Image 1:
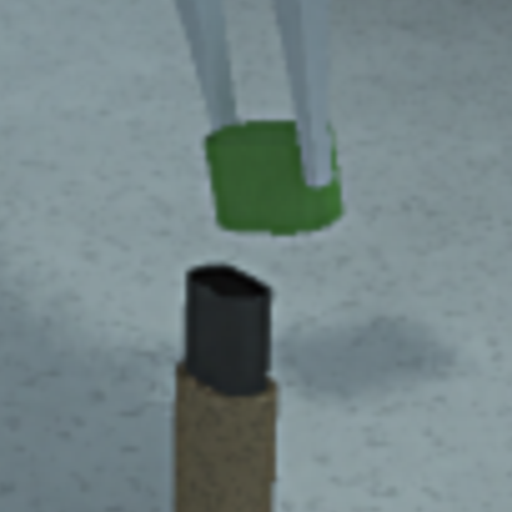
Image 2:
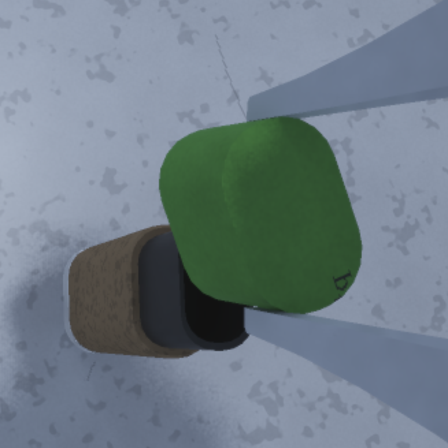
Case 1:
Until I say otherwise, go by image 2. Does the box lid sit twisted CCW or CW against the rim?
It sits twisted 21° CCW.
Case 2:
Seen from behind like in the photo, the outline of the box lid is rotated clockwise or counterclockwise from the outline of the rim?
counterclockwise
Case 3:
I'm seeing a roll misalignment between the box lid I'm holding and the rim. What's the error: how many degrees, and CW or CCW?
21° CCW
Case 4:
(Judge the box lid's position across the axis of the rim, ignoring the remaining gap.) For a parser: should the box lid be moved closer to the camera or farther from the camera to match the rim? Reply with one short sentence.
It should be moved farther from the camera.
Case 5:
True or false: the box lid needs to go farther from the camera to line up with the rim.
True
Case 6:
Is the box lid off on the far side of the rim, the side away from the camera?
No
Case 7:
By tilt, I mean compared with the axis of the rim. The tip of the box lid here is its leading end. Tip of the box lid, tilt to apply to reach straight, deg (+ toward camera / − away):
-6°
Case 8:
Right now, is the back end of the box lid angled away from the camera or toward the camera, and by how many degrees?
Away from the camera, 6 degrees
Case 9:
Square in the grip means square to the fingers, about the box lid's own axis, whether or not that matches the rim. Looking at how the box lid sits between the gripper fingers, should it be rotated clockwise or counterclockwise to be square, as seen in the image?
Clockwise
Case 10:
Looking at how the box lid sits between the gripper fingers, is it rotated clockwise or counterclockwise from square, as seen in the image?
Counterclockwise
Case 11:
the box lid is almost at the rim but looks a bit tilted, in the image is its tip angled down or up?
its tip is angled up.
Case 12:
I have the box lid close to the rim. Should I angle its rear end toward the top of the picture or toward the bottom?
Top
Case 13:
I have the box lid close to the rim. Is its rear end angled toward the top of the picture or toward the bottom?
Bottom
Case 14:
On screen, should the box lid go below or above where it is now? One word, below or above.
below
